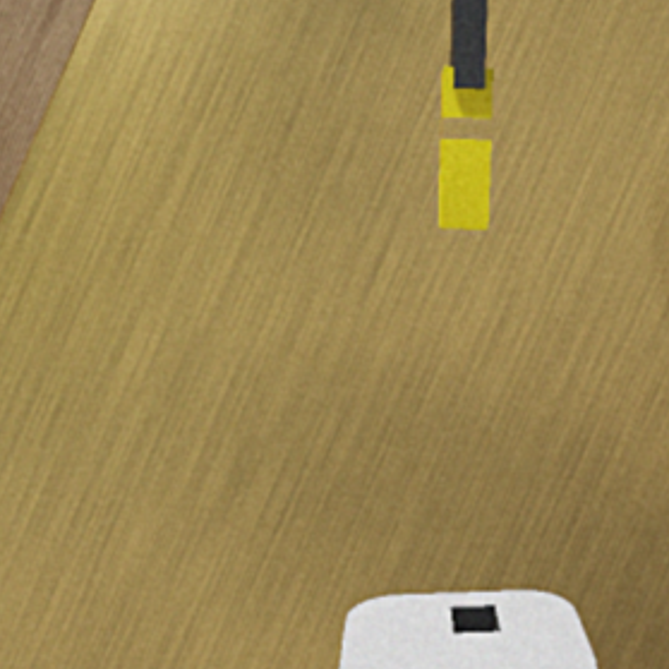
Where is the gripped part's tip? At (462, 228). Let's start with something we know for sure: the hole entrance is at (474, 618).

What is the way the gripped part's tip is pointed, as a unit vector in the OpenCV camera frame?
[-0.03, 0.97, 0.23]
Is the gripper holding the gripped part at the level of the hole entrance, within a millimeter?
No
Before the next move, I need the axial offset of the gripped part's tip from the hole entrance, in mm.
66.6 mm
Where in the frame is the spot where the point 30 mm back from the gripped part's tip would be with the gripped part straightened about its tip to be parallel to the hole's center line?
(460, 22)
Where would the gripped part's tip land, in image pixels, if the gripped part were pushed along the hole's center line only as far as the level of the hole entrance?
(466, 620)
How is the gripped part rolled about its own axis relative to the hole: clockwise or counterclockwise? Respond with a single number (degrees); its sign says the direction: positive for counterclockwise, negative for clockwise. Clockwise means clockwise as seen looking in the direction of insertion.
0
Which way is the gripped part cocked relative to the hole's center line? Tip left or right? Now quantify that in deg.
Left, 2°
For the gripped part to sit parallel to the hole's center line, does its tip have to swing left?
No
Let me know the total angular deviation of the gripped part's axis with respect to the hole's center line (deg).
2°
